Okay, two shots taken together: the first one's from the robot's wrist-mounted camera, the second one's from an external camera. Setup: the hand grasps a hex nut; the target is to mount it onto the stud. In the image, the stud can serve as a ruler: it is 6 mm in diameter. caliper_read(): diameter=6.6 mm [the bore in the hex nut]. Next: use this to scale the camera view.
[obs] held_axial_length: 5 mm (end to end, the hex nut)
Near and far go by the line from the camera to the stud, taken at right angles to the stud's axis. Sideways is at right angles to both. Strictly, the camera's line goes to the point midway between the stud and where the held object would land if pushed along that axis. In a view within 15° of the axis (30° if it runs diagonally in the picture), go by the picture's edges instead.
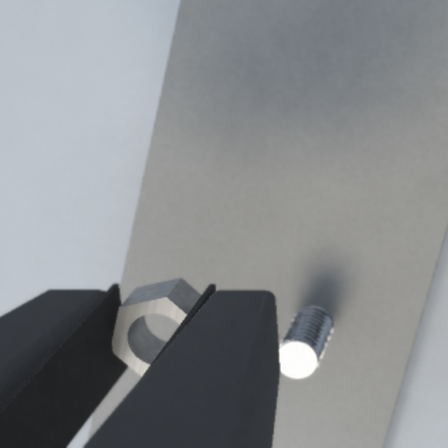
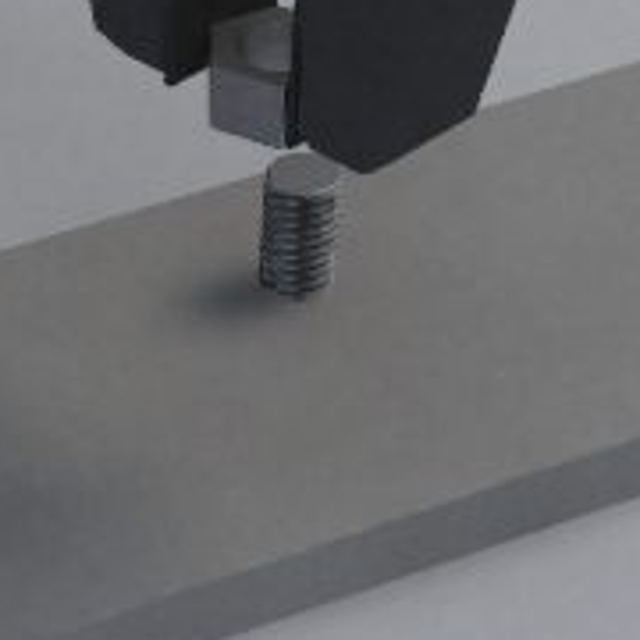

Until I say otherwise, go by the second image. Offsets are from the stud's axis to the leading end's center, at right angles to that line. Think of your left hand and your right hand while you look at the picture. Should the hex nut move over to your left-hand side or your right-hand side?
It should move over to the right-hand side.

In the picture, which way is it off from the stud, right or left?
left

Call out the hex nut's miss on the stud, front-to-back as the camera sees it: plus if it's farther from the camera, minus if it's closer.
-17.7 mm
